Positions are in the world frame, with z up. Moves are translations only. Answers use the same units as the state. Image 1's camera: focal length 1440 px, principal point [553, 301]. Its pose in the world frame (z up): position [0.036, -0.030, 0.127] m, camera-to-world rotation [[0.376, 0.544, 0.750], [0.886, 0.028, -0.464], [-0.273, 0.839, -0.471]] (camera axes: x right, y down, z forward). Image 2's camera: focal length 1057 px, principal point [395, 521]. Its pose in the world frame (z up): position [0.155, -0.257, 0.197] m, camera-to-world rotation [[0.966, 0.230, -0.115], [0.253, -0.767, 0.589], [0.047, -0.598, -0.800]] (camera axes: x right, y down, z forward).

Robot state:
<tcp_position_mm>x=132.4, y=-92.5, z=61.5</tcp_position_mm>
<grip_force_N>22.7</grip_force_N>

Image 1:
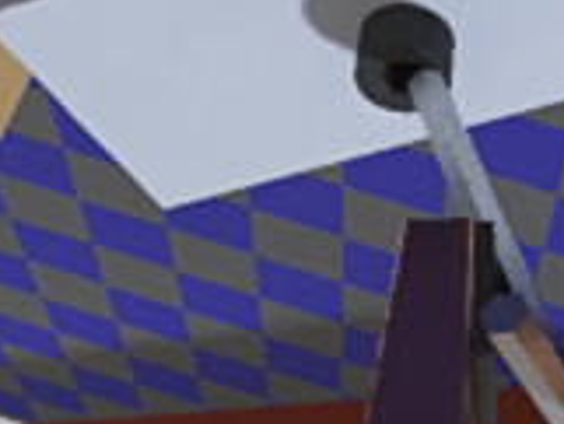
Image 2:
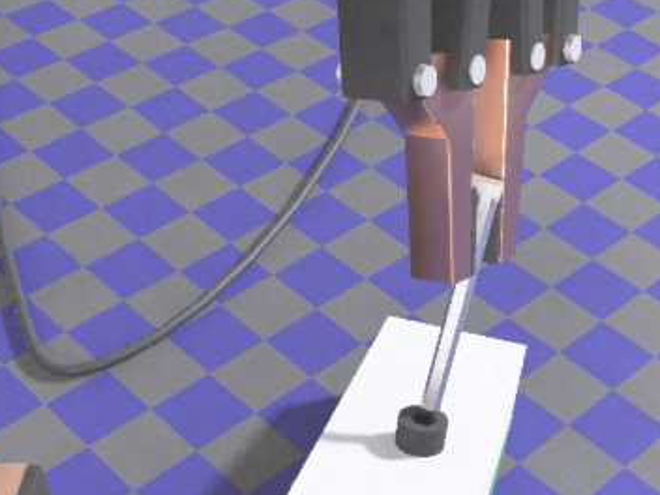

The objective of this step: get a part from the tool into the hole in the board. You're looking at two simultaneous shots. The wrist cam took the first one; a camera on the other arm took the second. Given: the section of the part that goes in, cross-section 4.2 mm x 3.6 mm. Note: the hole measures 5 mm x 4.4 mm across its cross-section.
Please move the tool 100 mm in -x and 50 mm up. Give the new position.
x=32.4, y=-92.5, z=111.5
